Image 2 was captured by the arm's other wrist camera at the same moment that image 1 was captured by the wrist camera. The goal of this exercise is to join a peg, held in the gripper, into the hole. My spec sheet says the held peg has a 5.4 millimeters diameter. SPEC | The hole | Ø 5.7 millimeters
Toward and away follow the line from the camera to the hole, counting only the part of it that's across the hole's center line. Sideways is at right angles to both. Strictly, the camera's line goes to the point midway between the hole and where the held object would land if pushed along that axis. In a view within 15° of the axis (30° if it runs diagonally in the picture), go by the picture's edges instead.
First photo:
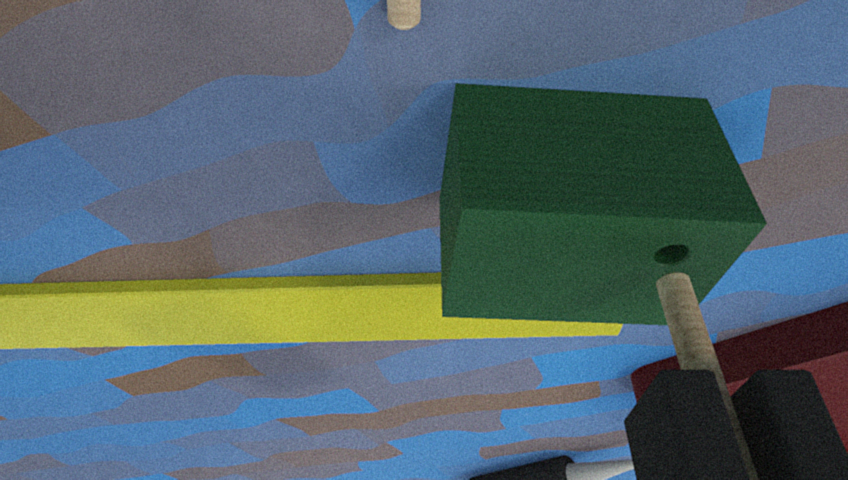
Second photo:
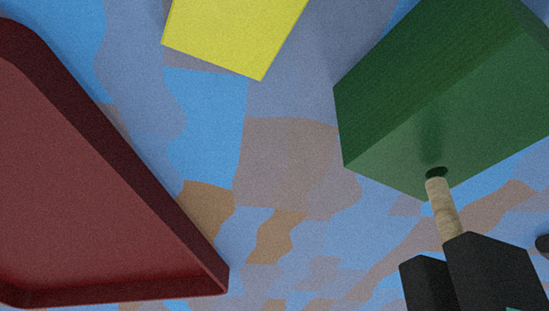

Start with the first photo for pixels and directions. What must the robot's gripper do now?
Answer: Shift the peg 1.1 mm right and 1.9 mm toward the camera. Then slide it straight in.
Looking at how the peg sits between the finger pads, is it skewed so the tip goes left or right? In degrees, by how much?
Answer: 0.0 deg
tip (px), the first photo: (671, 277)
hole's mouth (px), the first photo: (671, 255)
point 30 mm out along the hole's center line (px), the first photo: (728, 428)
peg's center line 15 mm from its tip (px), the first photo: (696, 357)
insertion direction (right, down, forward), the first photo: [0.00, -0.78, 0.62]
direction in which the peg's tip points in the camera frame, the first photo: [0.00, -0.78, 0.62]
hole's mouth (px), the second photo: (437, 173)
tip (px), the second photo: (434, 180)
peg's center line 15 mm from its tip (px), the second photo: (451, 232)
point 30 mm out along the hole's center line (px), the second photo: (473, 283)
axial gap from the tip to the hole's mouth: 3.0 mm
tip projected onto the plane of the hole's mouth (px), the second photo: (431, 170)
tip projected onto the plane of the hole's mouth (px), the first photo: (666, 263)
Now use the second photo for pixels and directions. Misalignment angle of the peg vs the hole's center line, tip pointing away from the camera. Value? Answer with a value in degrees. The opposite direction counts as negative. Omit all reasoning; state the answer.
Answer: 0.0
